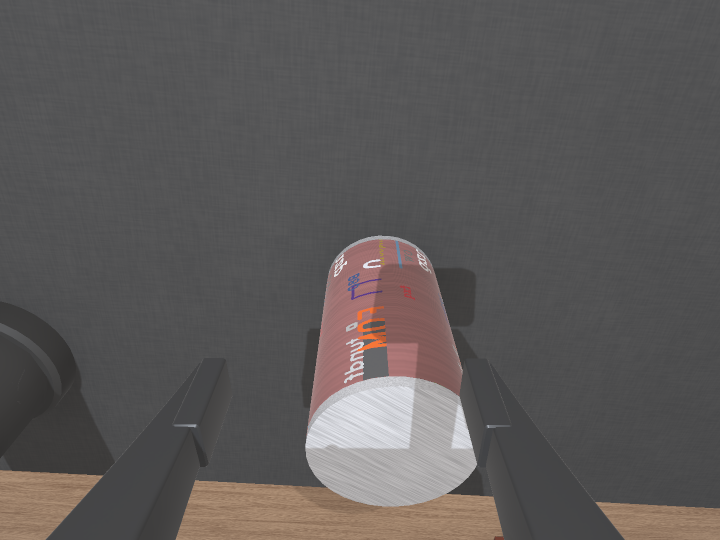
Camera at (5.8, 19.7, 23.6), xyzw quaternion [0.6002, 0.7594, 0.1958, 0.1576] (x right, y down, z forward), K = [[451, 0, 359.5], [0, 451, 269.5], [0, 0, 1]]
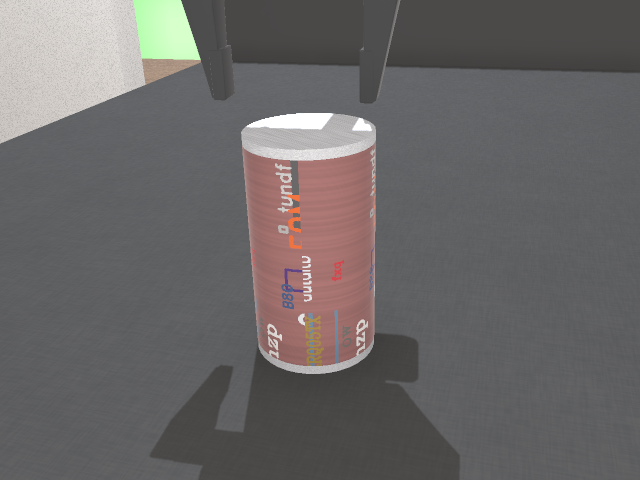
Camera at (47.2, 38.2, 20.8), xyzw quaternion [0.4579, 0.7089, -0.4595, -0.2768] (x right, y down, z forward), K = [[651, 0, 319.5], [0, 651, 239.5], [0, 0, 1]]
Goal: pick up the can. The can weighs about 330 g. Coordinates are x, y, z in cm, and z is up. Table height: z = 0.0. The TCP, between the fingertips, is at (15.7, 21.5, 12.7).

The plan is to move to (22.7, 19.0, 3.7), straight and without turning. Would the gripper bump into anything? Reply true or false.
true

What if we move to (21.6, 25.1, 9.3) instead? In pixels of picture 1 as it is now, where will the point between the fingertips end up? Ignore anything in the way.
(396, 433)

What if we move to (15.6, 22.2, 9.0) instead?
(365, 313)

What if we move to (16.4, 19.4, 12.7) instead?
(278, 383)

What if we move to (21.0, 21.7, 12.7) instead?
(320, 483)

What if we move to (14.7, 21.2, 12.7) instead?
(344, 351)

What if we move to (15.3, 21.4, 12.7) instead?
(344, 369)

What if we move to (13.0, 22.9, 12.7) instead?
(411, 318)
